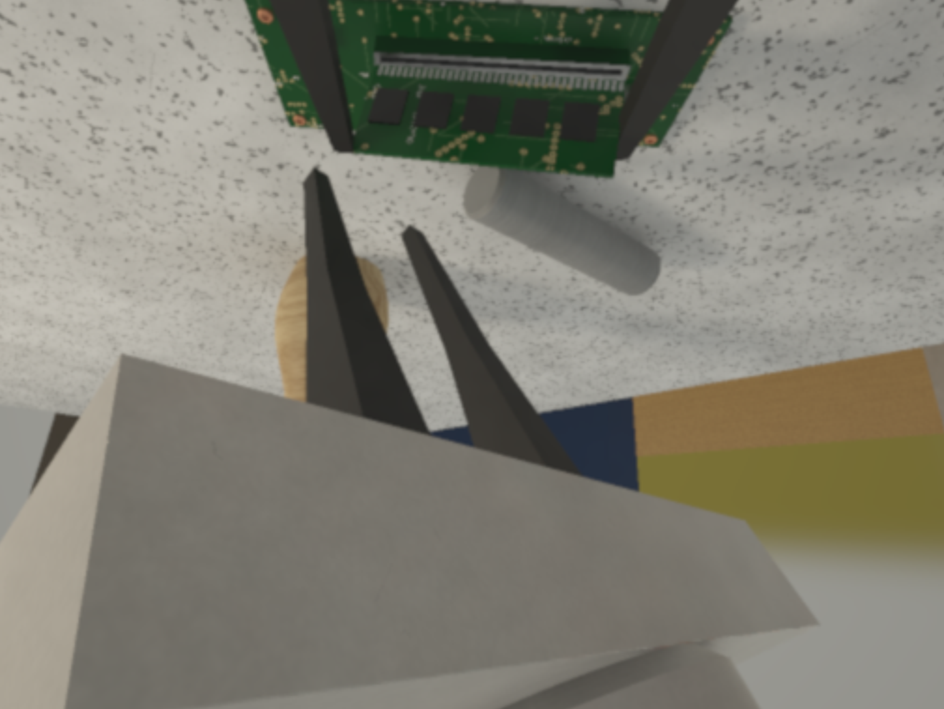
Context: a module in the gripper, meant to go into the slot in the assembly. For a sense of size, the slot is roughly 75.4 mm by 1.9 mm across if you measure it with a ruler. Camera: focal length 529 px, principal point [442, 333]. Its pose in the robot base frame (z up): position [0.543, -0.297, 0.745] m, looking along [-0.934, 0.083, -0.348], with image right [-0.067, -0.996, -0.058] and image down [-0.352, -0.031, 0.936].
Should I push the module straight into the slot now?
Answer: Not yet. Swing the module's tail end 8.5 deg right, pivoting on its leading end. Turn it 7.5 deg clockwise, as seen from its tail end. Shift the module 1.5 mm right and 4.0 mm away from the camera. Then push it straight in.

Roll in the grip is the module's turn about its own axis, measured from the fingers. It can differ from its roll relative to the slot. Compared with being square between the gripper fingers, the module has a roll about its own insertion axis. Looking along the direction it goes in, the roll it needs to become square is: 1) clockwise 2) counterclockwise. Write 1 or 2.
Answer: 1

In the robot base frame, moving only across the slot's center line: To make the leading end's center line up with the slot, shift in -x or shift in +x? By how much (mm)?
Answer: -x, 4.0 mm

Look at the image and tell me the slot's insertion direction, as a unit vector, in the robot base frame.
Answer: [0.00, 0.00, -1.00]

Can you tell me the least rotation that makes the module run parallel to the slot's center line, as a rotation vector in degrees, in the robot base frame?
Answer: [8, 2, 0]

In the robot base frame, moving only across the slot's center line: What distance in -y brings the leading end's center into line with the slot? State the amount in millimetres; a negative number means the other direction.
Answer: 1.5

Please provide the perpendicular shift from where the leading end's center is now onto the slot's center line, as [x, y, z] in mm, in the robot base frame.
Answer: [-4.0, -1.5, 0.0]

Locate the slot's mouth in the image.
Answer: [500, 66]

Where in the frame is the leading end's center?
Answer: [495, 74]

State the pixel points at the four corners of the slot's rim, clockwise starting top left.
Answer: [383, 57], [619, 70], [616, 75], [384, 62]

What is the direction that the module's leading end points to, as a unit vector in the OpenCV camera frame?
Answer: [0.20, -0.93, 0.31]

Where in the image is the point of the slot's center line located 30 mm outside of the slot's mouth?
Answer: [498, 144]

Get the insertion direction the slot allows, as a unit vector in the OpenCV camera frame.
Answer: [0.06, -0.94, 0.35]

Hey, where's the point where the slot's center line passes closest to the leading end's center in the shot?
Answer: [500, 84]

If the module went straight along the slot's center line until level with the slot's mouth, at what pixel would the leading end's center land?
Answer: [496, 55]
